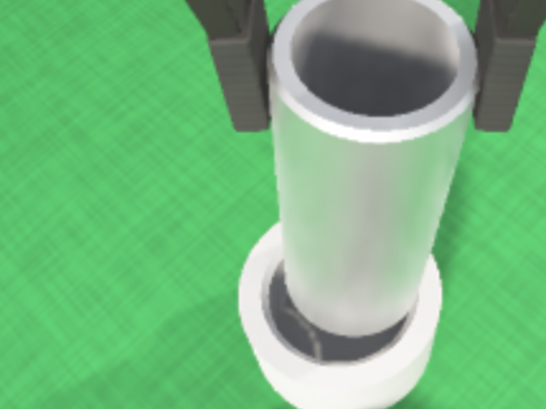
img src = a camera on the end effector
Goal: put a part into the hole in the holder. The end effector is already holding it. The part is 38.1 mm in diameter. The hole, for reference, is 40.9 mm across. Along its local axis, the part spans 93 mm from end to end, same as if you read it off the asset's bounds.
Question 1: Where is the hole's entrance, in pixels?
[339, 291]

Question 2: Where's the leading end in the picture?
[353, 272]

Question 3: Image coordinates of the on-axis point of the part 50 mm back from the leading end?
[362, 178]

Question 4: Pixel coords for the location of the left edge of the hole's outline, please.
[267, 296]

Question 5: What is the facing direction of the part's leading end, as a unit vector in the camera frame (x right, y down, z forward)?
[-0.06, 0.40, 0.92]

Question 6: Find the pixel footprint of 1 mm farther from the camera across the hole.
3.3

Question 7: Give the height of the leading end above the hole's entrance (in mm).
3.5 mm

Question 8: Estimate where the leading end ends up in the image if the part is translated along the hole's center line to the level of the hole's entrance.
[353, 277]

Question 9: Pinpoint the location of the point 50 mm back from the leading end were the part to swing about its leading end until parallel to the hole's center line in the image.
[348, 177]

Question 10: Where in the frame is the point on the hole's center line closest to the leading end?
[338, 286]

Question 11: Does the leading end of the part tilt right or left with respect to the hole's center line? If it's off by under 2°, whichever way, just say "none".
Left

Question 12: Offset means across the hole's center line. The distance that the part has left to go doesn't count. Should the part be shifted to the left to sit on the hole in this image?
Yes

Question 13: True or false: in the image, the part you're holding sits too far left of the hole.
False

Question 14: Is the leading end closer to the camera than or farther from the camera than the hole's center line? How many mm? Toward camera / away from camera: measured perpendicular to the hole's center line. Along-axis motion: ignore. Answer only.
Farther, 3.9 mm

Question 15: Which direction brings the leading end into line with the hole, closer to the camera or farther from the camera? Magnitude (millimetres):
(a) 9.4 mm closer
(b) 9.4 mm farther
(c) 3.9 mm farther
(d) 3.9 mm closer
d
